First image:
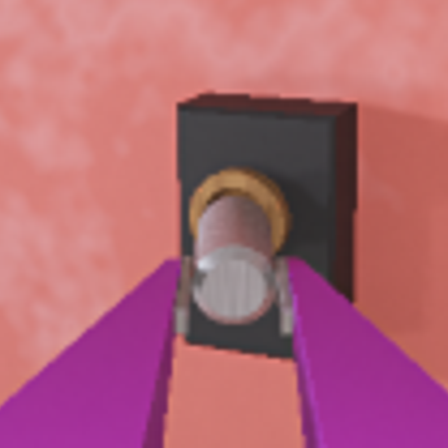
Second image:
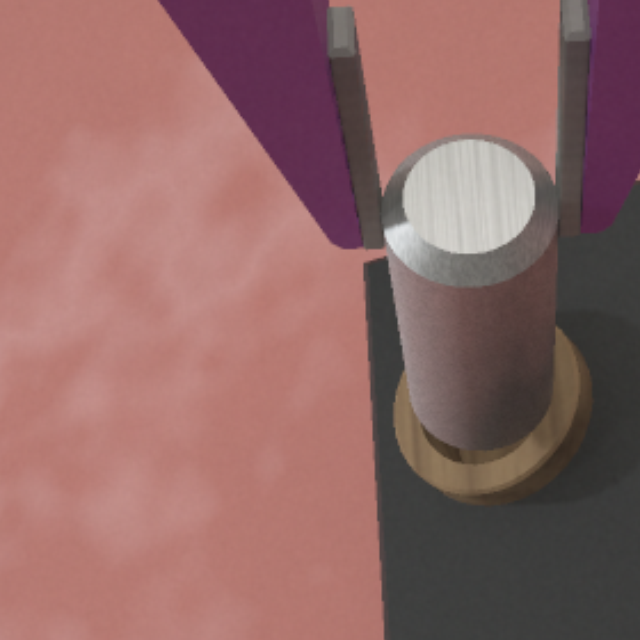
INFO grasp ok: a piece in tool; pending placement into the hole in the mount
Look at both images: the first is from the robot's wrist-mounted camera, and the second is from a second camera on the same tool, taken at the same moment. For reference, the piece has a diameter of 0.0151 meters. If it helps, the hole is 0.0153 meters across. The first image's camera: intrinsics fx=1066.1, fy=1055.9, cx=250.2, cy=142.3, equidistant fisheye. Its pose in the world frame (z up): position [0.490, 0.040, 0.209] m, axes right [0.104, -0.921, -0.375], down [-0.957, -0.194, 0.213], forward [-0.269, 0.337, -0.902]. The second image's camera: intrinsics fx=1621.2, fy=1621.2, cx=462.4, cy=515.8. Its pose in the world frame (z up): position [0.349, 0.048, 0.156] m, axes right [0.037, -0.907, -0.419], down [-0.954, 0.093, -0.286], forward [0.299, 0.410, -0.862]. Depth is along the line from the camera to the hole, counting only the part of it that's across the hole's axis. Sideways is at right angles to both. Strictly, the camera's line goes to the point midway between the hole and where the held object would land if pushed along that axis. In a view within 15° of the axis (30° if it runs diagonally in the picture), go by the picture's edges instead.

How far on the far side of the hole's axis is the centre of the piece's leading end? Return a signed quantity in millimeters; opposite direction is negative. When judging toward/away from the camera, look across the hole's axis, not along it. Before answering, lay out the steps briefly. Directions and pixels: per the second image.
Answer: The second image: tip at (481,392), hole at (482,396)
The first image: tip at (234,228), hole at (235,221)
Let g be the gap along the axis, d the offset away from the second image's camera, and s the offset downward in the second image
s ≈ -0.2 mm
In the second image it looks 0.4 mm out along the axis: 0.54 g + 0.84 d = 0.4
In the first image it looks 1.0 mm across the axis (down is positive): -1.0 d + 0.02 s = 1.0
Solving: g = 2.3 mm, d = -1.0 mm
Final answer: -1.0
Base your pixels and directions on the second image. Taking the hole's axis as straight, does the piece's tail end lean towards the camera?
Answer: yes
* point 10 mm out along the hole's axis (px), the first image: (216,235)
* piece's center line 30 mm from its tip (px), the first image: (234,274)
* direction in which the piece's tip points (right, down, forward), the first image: [-0.01, -0.21, 0.98]
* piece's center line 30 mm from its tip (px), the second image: (472,245)
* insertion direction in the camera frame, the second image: [0.42, 0.29, 0.86]
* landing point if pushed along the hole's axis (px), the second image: (490,400)
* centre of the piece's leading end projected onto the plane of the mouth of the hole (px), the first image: (239,225)
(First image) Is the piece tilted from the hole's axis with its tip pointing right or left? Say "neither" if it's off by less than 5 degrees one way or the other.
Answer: left
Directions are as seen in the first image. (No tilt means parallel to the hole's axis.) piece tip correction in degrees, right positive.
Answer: 23
